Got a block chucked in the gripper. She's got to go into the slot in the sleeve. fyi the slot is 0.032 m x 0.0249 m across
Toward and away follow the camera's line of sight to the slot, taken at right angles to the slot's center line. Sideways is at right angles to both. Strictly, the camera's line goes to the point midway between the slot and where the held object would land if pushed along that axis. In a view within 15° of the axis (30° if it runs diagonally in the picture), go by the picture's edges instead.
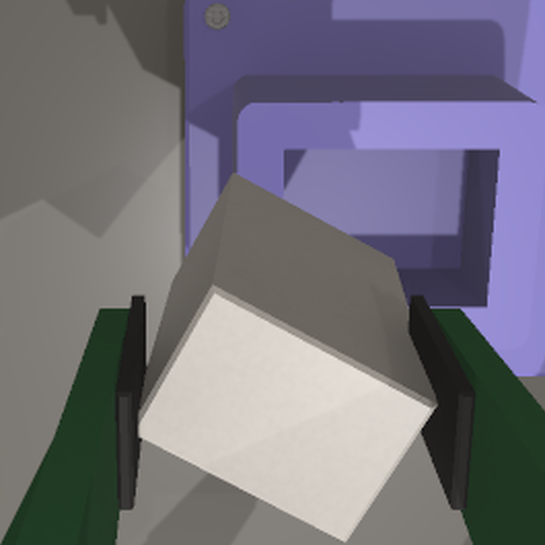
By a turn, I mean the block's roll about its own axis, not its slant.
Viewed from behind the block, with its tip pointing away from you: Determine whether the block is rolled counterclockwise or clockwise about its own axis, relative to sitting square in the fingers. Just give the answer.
clockwise
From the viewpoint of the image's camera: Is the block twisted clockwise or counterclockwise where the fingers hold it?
clockwise
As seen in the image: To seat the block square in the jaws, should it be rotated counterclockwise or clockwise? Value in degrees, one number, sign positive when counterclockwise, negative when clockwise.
+28
